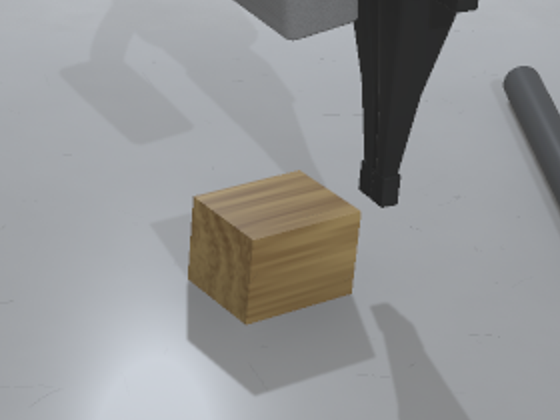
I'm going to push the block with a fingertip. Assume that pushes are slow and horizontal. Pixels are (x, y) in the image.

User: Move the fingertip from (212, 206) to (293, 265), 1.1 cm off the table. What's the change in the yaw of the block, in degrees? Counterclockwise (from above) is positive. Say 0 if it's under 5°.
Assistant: -30
